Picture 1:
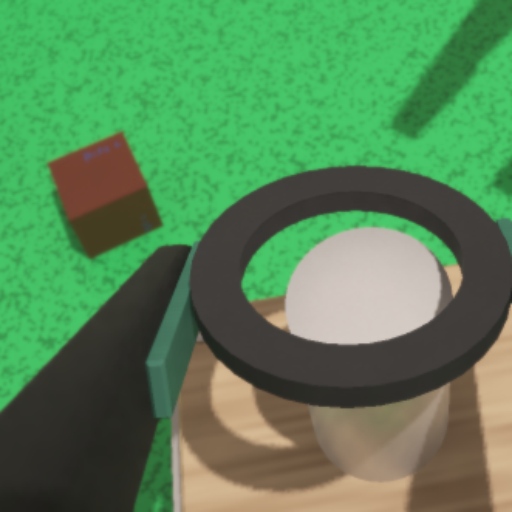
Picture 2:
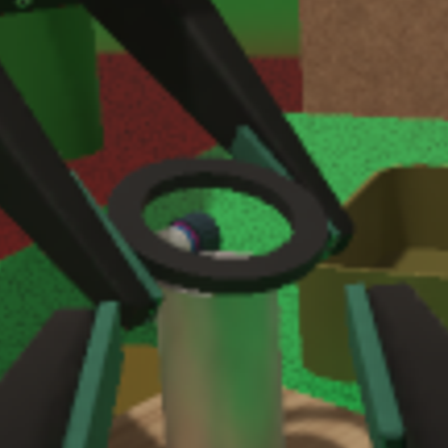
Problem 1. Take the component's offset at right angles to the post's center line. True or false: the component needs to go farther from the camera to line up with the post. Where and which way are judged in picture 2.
False

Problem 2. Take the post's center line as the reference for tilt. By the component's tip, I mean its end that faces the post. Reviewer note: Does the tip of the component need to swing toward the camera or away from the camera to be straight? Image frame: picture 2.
The tip needs to swing 16° toward the camera.

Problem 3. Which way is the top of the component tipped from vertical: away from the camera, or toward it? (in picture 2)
toward

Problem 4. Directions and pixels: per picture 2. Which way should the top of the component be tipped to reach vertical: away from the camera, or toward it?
away

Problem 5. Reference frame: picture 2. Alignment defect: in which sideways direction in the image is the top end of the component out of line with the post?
Right

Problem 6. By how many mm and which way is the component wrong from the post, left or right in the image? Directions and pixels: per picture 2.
1 mm right

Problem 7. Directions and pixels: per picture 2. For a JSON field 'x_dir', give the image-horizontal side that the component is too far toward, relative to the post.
right
